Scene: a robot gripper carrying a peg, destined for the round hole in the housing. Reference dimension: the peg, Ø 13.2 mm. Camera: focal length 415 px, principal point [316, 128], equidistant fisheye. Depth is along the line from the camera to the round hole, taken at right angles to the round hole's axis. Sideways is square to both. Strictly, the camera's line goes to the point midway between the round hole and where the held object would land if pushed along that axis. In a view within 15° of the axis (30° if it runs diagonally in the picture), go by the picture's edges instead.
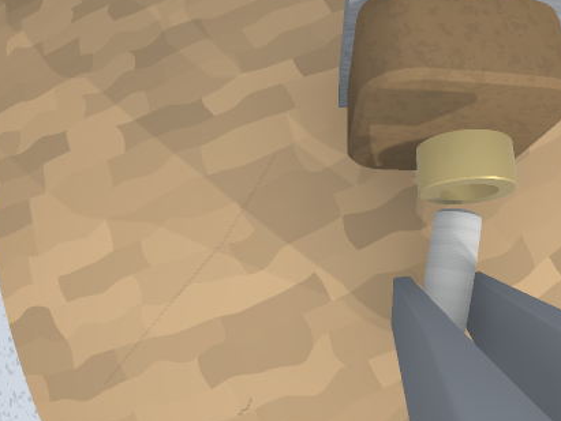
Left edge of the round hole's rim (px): [436, 195]
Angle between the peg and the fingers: 69°
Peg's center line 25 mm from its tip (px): [444, 304]
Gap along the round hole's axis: 3.5 mm

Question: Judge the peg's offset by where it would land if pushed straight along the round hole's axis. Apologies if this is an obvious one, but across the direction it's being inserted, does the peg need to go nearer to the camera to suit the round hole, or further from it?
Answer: nearer

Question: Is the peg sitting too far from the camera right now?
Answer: Yes
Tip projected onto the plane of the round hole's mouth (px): [457, 200]
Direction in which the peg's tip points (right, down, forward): [0.21, -0.91, 0.36]
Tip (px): [458, 213]

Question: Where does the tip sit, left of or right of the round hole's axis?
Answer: Left
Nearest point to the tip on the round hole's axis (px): [468, 206]
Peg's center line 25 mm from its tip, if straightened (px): [461, 305]
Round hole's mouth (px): [468, 192]
